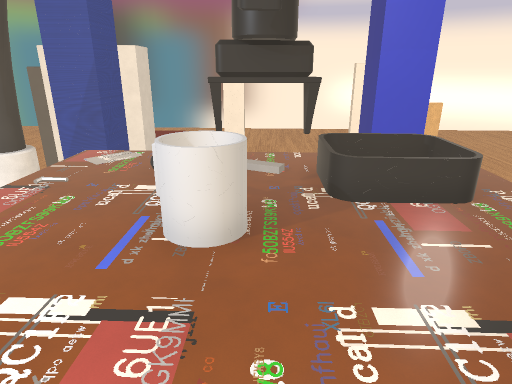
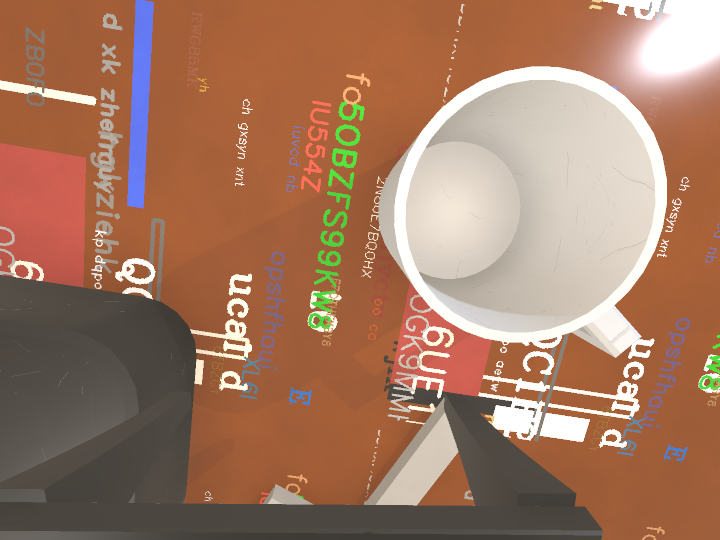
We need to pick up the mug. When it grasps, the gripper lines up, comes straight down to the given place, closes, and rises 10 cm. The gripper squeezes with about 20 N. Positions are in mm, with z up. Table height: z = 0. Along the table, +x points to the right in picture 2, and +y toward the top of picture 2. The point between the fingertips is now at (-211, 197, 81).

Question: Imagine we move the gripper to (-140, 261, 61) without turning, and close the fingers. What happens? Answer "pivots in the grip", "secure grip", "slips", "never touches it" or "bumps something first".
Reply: secure grip

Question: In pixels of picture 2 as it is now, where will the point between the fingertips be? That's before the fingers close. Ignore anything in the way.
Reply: (497, 224)

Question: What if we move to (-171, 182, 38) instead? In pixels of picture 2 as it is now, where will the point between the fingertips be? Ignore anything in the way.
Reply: (406, 378)

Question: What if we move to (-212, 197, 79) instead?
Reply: (313, 397)
